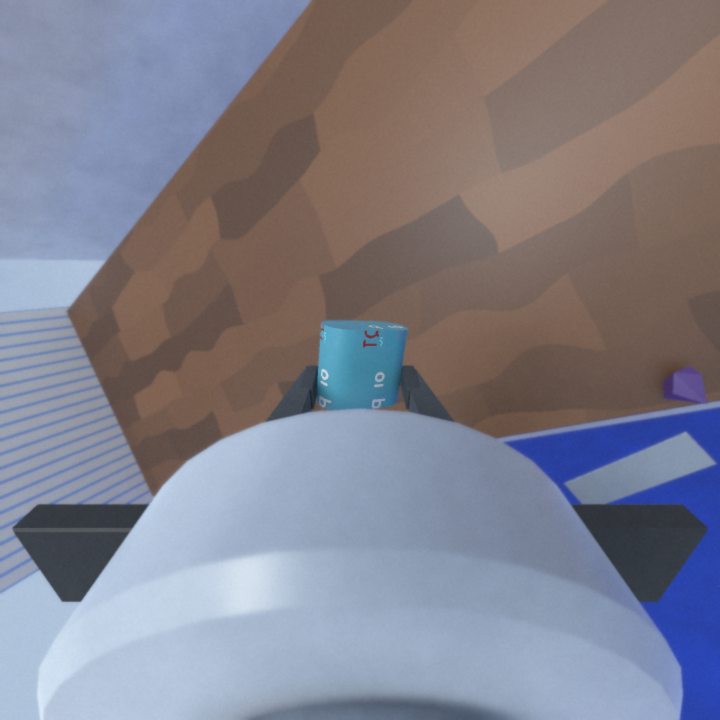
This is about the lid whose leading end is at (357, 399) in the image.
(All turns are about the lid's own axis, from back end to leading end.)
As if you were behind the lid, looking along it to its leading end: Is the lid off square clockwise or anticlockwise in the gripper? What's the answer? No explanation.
Anticlockwise

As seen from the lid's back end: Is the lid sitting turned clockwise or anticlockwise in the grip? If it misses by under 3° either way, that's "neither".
Anticlockwise
